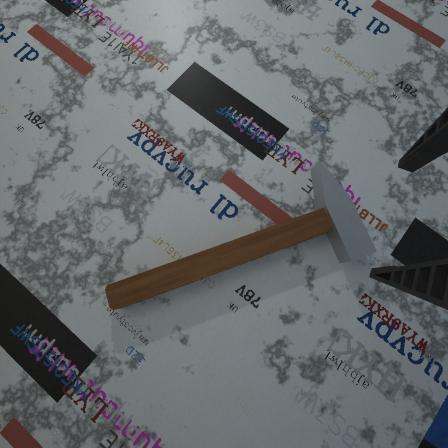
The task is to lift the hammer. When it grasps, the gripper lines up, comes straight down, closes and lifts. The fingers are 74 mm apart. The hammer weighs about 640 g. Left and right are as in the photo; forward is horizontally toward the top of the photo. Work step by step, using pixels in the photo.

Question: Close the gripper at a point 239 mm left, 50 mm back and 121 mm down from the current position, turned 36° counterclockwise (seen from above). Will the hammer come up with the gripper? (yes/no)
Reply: Open fingertips: [96, 258] and [107, 328]
Their height above the table: 7 mm
Way in: clear.
Between the pads: nothing. They close 4 mm to the side of it.
Answer: no
